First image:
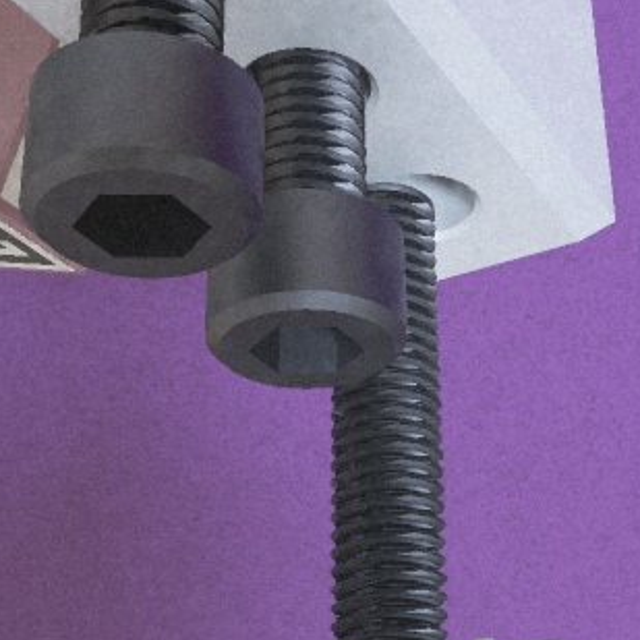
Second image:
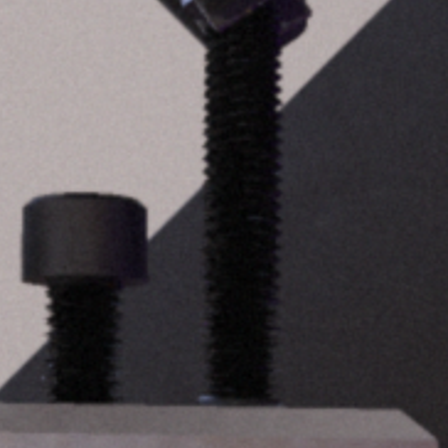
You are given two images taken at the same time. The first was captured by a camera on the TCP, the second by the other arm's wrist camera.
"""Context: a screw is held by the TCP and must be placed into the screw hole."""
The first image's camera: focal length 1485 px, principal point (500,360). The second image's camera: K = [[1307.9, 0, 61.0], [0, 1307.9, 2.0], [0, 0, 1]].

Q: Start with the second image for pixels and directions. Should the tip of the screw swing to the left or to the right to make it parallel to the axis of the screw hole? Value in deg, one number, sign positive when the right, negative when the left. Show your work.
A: Tip at (239,405)
30 mm back along its center line: (242,89)
If it were straight, that would be at (232,91)
The difference has a component of 10.9 px to the right
At about 10.12 px/mm, that's 10.9 / 10.12 = 1.1 mm
Its tail end leans asin(1.1 / 30) = 2° that way, so its tip points to the left
Final answer: +2

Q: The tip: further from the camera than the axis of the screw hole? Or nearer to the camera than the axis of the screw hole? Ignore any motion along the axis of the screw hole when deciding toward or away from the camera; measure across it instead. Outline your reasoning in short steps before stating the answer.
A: The second image: tip at (239,405), screw hole at (259,409)
The first image: tip at (383,207), screw hole at (418,209)
Let g be the gap along the axis, d the offset away from the second image's camera, and s the offset to the right in the second image
s ≈ -1.8 mm
In the second image it looks 0.4 mm out along the axis: 1.0 g - 0.02 d = 0.4
In the first image it looks -2.6 mm across the axis (right is positive): 0.96 d + 0.29 s = -2.6
Solving: g = 0.4 mm, d = -2.2 mm
Final answer: nearer

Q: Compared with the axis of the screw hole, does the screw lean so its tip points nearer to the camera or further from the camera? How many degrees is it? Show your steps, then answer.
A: Tip at (239,405)
30 mm back along its center line: (242,89)
If it were straight, that would be at (232,91)
The difference has a component of 2.0 px nearer to the camera
At about 2.49 px/mm, that's 2.0 / 2.49 = 0.8 mm
Its tail end leans asin(0.8 / 30) = 2° that way, so its tip points further from the camera
Final answer: 2° further

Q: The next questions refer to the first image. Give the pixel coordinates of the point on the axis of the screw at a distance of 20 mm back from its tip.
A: (387,455)

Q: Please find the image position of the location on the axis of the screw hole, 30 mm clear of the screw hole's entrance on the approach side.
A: (434,587)

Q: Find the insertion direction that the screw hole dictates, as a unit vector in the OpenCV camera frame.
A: [-0.06, -0.89, 0.44]

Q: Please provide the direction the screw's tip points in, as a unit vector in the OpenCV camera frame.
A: [-0.04, -0.91, 0.41]

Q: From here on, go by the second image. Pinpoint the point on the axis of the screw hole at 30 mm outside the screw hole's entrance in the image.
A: (250,99)

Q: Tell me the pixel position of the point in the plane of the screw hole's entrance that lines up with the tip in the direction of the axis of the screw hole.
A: (240,409)

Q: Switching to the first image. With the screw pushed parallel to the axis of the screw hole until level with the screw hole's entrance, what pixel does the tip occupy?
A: (383,203)
